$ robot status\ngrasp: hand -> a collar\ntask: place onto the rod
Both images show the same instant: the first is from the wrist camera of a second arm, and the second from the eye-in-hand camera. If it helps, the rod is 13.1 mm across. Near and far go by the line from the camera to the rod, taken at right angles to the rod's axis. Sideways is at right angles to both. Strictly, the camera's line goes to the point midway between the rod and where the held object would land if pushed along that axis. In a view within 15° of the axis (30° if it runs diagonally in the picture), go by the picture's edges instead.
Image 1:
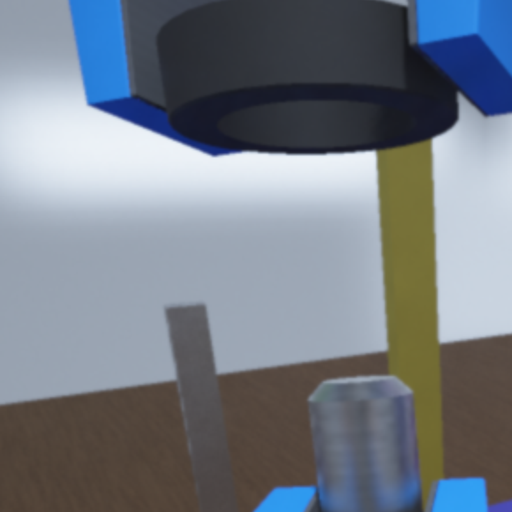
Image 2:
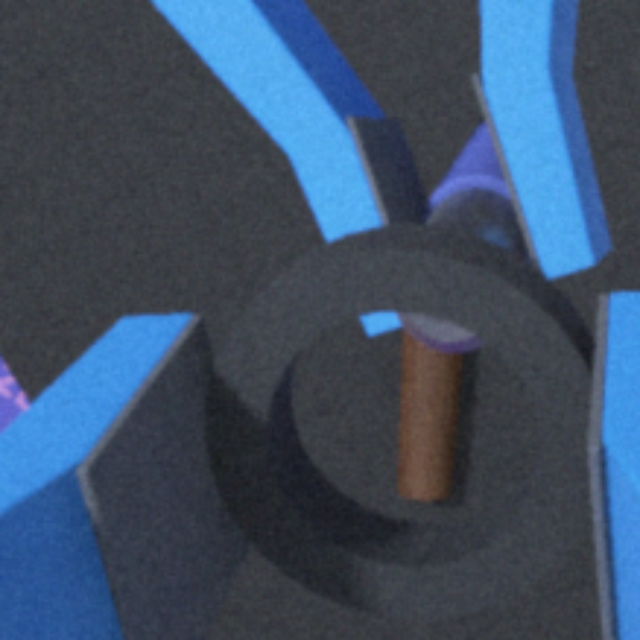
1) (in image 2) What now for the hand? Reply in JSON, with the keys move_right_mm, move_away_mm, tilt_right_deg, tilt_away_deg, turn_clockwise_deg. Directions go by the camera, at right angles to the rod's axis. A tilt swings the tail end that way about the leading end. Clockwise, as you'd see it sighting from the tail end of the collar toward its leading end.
{"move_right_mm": -1.6, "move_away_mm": 0.8, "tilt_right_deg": 0, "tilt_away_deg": 0, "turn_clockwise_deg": 0}
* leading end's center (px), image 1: (319, 126)
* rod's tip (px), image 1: (359, 379)
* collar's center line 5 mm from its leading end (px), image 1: (314, 78)
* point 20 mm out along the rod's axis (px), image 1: (341, 208)
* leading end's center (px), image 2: (421, 406)
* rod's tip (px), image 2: (448, 302)
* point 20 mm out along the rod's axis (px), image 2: (417, 369)
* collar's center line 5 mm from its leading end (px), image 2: (411, 429)
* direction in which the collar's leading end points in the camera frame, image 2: [0.03, -0.35, 0.94]
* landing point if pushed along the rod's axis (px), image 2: (465, 302)
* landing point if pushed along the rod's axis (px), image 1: (346, 379)
